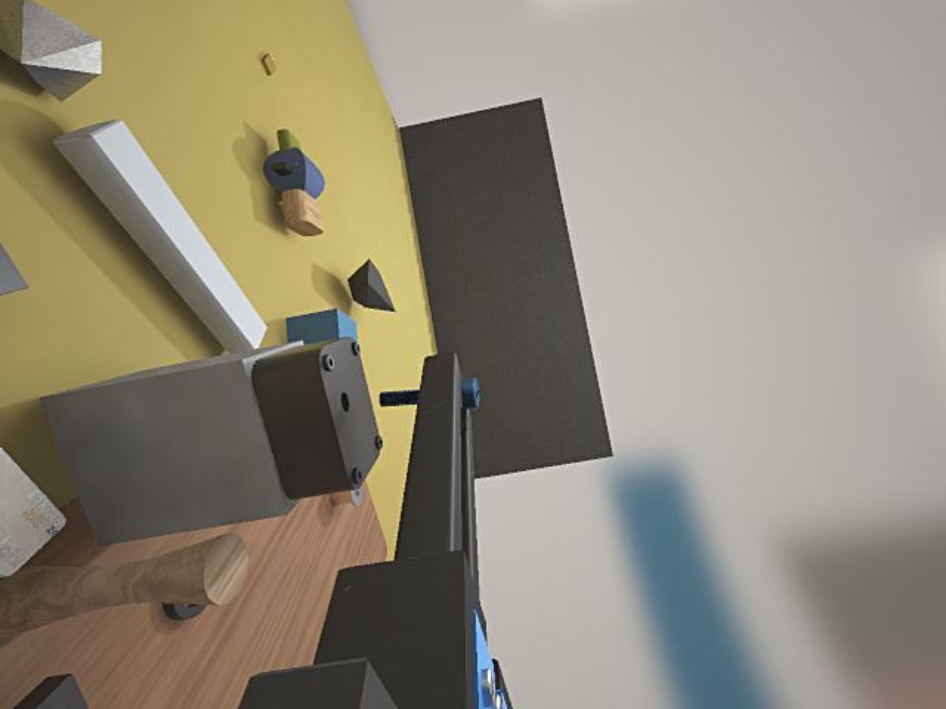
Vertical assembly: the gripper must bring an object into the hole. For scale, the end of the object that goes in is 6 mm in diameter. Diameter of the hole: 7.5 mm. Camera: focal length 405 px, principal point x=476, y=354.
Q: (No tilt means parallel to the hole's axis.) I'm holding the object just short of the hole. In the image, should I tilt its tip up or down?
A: Down

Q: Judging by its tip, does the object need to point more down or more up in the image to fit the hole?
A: down

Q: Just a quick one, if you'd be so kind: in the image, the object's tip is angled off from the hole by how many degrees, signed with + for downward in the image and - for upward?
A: -6°

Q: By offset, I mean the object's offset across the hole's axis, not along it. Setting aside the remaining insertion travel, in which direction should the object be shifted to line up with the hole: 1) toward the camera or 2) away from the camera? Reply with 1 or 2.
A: 1

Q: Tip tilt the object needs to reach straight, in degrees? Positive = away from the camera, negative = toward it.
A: -4°

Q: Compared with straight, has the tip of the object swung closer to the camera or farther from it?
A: farther

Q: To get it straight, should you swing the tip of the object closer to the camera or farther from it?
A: closer

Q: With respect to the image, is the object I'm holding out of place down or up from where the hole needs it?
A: down
